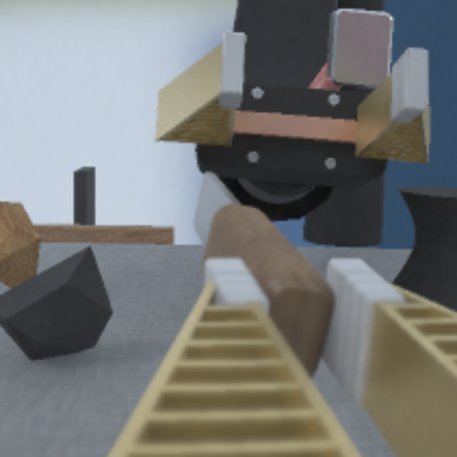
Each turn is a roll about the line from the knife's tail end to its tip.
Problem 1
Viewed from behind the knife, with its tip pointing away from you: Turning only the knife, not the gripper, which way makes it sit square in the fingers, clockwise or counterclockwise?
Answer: counterclockwise

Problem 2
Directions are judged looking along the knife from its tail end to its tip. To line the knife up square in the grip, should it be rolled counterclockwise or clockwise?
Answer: counterclockwise
